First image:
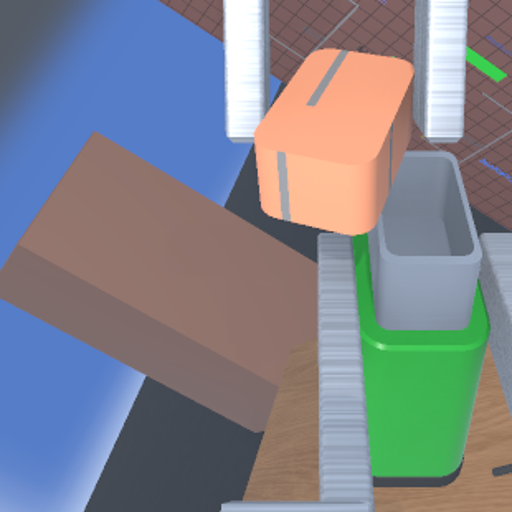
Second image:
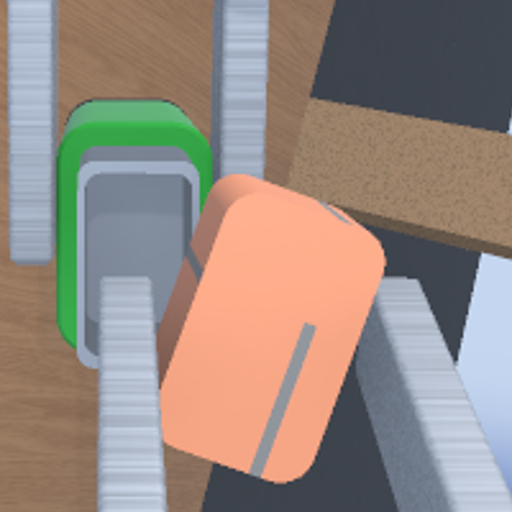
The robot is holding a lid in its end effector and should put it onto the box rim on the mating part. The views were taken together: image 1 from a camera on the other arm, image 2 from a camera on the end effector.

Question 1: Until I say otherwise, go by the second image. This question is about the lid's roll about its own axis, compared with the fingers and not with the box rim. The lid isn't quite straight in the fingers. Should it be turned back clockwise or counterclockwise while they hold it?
It should be turned back counterclockwise, 20 degrees.
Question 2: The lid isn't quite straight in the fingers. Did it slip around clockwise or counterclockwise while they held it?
It slipped around clockwise, 20 degrees.
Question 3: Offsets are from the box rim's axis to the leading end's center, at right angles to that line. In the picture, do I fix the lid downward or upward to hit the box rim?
Fix it upward in the picture.
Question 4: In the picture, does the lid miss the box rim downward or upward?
It misses downward in the picture.
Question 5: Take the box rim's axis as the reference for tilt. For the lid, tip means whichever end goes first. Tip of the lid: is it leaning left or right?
Left.
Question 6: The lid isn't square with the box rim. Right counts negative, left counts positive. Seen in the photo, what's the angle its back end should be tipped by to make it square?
2°
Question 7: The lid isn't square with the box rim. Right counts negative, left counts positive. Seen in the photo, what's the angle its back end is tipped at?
-2°
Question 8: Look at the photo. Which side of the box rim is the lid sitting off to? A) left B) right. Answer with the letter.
B
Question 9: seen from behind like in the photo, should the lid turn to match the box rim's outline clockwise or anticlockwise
anticlockwise
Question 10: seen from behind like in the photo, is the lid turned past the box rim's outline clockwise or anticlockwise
clockwise
